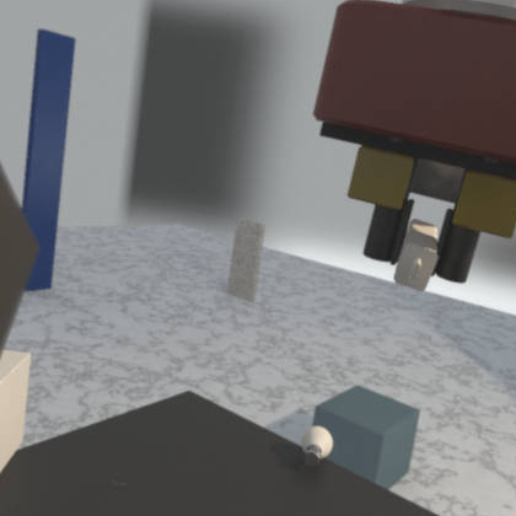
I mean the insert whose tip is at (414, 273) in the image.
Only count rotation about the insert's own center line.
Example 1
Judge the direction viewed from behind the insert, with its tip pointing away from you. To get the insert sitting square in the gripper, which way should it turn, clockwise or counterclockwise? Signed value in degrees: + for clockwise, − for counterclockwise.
5
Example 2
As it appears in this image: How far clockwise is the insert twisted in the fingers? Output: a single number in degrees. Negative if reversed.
5
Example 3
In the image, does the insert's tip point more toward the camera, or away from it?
Toward
